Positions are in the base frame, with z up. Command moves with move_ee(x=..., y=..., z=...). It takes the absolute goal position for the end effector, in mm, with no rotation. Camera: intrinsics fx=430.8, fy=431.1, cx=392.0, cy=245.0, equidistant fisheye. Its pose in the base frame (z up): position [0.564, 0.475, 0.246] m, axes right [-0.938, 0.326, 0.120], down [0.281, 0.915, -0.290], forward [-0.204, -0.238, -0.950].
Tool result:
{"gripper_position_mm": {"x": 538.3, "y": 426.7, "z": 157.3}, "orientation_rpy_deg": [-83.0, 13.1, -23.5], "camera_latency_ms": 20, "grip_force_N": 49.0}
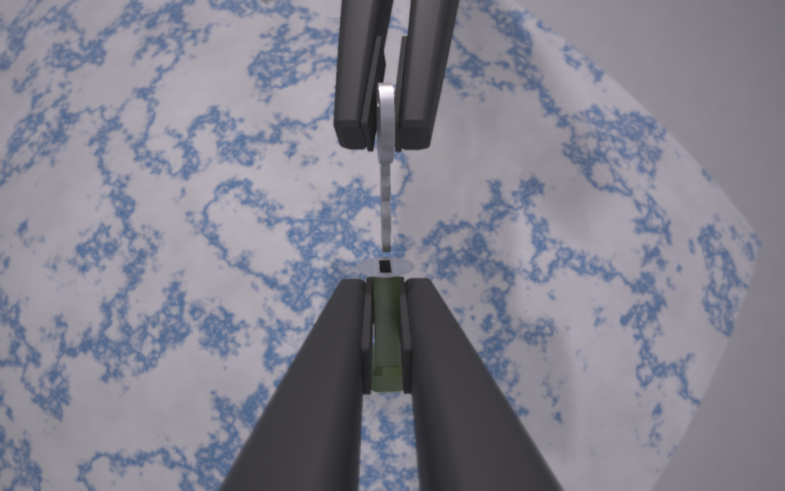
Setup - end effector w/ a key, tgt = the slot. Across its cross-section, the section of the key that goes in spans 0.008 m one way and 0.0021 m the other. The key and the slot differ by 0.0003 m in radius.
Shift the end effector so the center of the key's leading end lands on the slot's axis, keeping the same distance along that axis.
move_ee(x=541.6, y=432.4, z=166.6)

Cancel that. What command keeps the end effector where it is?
move_ee(x=538.3, y=426.7, z=157.3)
